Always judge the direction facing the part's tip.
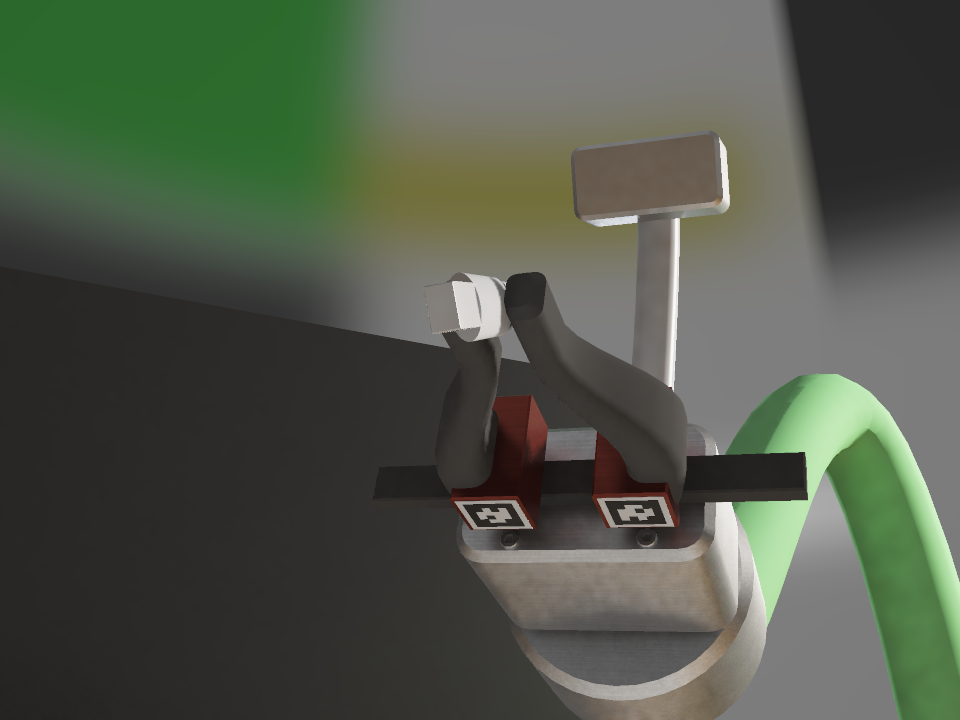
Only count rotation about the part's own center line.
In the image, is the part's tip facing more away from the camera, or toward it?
Toward
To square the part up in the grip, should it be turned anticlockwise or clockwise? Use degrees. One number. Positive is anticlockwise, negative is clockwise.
-6
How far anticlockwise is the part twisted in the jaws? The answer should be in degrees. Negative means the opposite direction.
6
